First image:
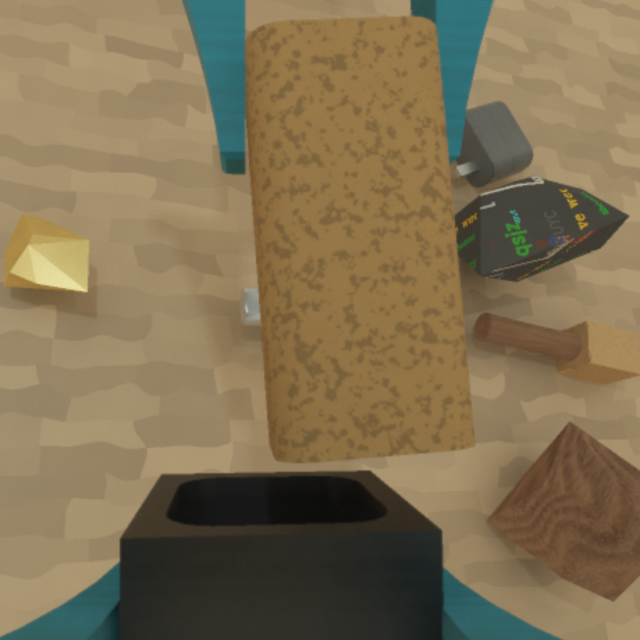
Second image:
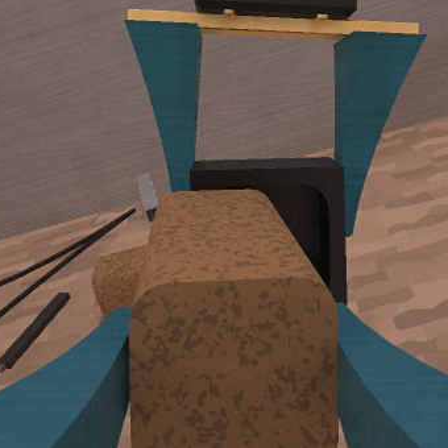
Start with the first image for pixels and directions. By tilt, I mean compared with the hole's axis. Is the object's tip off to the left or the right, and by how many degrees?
The right, 4.1°
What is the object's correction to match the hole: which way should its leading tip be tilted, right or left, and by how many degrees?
Left, 4.1 degrees
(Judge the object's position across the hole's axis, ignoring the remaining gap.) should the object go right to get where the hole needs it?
no
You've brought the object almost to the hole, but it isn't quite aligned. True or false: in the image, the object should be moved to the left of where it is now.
True
